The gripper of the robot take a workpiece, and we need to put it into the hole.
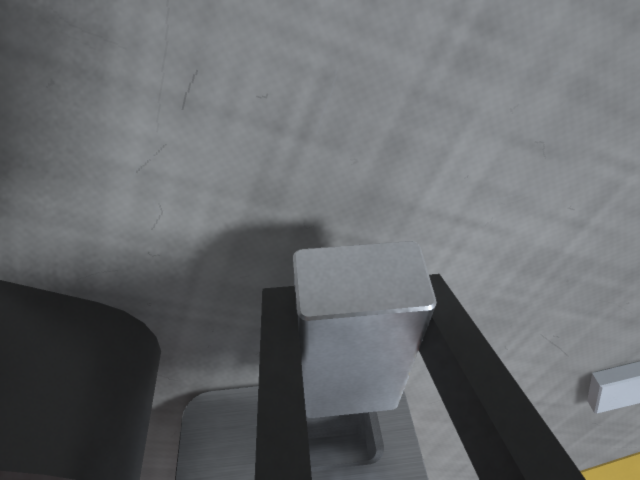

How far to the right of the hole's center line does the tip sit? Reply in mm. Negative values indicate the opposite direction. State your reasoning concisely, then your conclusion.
Tip at [348, 385], hole at [327, 431]
Gap along the axis ≈ 22.0 mm
Pushed straight in, it lands at [346, 428]
Its miss has a component of 18.6 px right
Scale that way ≈ 3.52 px/mm
Offset = 18.6 / 3.52 = 5.3 mm
Answer: 5.3
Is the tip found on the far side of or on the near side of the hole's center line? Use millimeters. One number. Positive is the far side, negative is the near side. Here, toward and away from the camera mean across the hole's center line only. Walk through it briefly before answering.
Tip at [348, 385], hole at [327, 431]
Gap along the axis ≈ 22.0 mm
Pushed straight in, it lands at [346, 428]
Its miss has a component of 3.5 px to the far side
Scale that way ≈ 3.36 px/mm
Offset = 3.5 / 3.36 = 1.0 mm
Answer: 1.0
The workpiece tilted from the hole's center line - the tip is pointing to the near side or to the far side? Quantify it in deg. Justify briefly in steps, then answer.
If it were straight, the workpiece would be seen about 32° from end-on
It's seen about 22° from end-on
Its tail end leans 32 - 22 = 10° to the near side, so its tip points to the far side
Answer: far side, 10 degrees
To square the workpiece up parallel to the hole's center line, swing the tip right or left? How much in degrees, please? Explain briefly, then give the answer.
Tip at [348, 385]
30 mm back along its center line: [355, 329]
If it were straight, that would be at [351, 307]
The difference has a component of 4.0 px right
At about 4.77 px/mm, that's 4.0 / 4.77 = 0.8 mm
Its tail end leans asin(0.8 / 30) = 2° that way, so its tip points left
Answer: right, 2 degrees
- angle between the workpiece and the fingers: 61 degrees
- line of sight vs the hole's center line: 27 degrees
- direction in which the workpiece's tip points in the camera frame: [-0.01, 0.62, 0.78]
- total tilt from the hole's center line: 11 degrees
